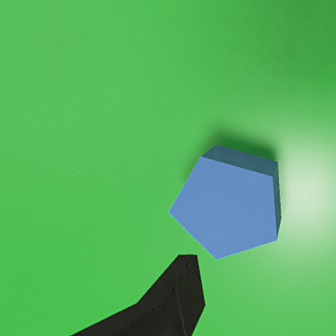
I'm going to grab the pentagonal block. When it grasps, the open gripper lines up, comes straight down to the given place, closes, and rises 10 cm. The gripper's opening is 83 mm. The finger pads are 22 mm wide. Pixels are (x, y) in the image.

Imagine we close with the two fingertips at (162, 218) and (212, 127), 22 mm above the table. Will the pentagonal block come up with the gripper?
Yes.
